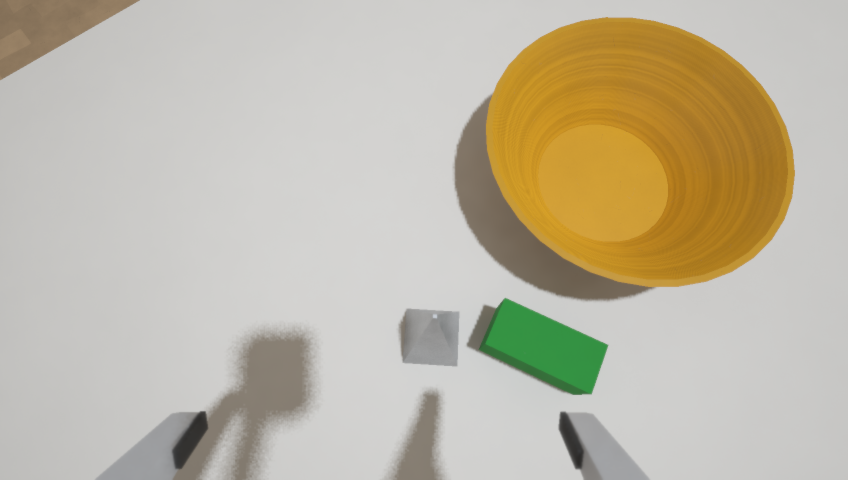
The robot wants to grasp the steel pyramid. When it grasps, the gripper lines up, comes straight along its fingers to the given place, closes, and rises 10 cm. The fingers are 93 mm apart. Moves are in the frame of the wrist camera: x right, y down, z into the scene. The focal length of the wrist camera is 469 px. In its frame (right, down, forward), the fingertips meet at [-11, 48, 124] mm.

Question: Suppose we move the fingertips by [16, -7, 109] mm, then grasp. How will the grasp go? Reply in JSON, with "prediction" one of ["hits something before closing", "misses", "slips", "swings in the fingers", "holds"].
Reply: {"prediction": "holds"}

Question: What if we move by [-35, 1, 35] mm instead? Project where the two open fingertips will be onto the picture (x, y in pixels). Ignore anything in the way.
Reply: [152, 382] and [426, 383]

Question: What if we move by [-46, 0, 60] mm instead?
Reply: [159, 360] and [397, 360]

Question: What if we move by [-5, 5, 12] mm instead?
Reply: [209, 421] and [529, 421]
